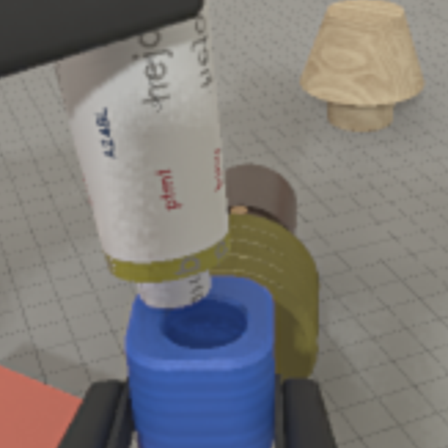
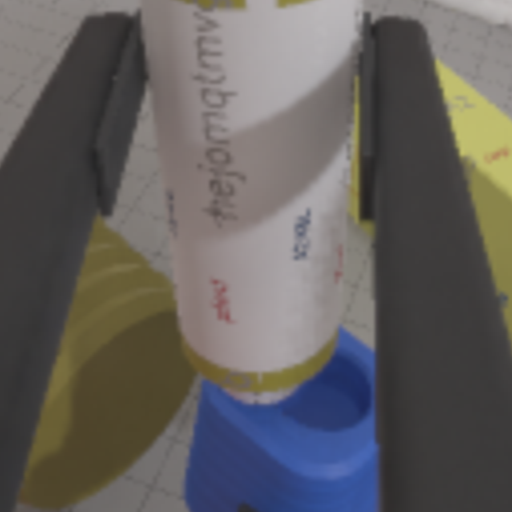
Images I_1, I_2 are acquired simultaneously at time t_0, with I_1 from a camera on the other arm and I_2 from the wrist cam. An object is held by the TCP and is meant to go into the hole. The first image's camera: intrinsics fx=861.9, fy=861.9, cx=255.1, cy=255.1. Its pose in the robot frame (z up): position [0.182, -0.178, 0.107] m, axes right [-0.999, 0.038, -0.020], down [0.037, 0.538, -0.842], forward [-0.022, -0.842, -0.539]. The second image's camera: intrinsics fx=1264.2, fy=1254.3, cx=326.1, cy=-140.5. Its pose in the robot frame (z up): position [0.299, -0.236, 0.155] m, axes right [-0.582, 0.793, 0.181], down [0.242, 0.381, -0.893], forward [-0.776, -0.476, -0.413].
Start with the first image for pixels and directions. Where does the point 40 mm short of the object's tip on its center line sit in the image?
(132, 49)

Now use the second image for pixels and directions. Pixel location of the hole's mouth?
(322, 384)

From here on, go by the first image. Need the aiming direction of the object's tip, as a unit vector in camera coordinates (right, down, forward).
[0.12, 0.91, 0.41]

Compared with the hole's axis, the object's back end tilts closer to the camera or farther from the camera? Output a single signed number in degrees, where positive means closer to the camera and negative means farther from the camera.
-8

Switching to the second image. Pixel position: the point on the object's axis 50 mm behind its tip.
(253, 46)

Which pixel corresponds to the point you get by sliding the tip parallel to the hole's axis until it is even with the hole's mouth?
(259, 375)

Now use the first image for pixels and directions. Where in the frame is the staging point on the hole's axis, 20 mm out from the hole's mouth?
(197, 211)

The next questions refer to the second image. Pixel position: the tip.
(261, 369)

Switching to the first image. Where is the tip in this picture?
(175, 291)

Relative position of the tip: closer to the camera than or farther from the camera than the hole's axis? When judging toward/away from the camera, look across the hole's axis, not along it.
Farther

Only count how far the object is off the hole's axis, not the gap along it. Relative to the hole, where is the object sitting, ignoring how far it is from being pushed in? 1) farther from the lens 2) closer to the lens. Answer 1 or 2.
1

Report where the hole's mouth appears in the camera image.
(204, 320)

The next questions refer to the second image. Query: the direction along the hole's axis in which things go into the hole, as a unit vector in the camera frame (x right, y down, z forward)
[-0.17, 0.90, 0.41]

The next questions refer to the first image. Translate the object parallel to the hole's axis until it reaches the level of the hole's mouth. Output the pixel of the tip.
(176, 297)

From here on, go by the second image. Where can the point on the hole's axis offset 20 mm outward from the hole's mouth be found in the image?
(350, 269)

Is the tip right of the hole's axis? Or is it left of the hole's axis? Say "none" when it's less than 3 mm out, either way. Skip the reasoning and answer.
Left

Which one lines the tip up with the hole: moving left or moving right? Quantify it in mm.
Right, 8.2 mm
